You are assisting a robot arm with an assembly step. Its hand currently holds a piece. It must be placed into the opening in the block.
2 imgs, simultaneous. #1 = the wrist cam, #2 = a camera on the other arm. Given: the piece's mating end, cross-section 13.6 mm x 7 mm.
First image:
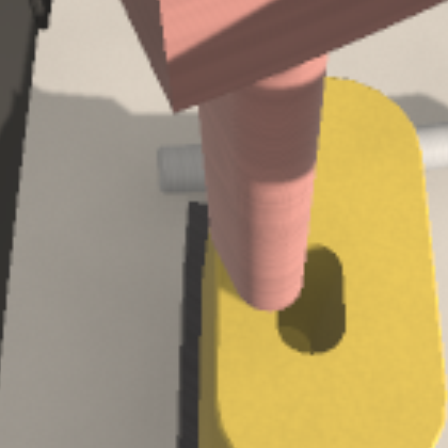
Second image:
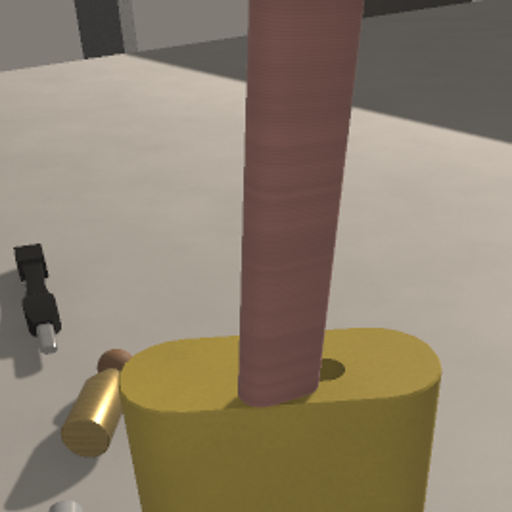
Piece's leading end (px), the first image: (255, 257)
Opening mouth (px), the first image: (310, 297)
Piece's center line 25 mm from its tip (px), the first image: (255, 172)
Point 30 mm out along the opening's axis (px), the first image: (351, 176)
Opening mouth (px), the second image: (303, 370)
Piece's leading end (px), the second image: (278, 388)
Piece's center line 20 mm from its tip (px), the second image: (287, 271)
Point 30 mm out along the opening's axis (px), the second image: (302, 183)
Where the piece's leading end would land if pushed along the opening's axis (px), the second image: (278, 391)
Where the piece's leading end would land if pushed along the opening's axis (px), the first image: (255, 259)

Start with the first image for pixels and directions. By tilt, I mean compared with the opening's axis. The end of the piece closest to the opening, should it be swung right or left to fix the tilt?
It should be swung left.

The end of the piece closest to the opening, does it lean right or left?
It leans right.

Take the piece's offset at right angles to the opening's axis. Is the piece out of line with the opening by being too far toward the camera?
No

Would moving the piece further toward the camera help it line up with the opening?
Yes

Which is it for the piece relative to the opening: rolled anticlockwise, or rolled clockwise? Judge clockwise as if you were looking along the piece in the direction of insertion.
Anticlockwise

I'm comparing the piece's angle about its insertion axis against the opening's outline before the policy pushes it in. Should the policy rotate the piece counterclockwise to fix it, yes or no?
No.

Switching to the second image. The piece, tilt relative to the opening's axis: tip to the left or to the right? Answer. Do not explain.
Left

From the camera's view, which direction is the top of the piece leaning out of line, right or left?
Right

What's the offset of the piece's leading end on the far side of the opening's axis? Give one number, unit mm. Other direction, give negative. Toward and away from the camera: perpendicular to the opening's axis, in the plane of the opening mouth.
-6.2
